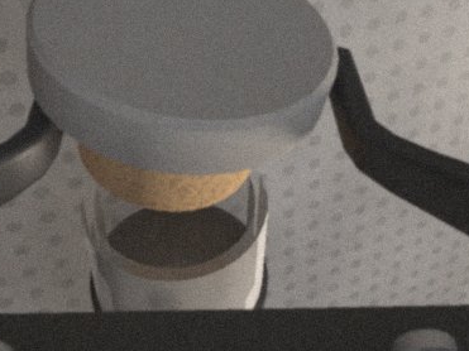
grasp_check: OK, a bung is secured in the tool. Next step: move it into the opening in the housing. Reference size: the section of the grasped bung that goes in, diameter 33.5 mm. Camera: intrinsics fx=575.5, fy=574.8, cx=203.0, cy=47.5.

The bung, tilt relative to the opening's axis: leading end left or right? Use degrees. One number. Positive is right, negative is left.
-9
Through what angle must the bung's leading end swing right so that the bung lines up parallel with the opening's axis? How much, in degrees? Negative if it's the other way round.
9
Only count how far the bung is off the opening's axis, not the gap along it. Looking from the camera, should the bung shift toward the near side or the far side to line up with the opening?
Far side
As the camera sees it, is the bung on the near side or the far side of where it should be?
the near side
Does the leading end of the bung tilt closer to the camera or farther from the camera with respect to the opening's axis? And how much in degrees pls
farther, 1°
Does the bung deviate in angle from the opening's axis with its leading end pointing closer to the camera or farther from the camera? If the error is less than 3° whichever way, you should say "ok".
ok
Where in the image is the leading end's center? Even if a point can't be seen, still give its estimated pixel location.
(167, 139)
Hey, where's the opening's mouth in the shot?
(174, 196)
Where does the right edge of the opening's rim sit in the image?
(254, 190)
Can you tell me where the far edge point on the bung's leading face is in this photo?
(164, 82)
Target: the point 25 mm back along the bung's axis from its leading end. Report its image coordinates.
(186, 22)
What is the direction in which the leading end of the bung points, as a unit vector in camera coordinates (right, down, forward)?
[-0.15, 0.80, 0.58]
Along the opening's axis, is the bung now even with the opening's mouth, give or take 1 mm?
no
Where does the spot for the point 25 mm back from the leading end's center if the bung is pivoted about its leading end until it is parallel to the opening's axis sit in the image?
(159, 20)
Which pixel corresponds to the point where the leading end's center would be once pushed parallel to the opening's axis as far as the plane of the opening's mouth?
(172, 227)
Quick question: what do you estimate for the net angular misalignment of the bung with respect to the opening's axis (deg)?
9°
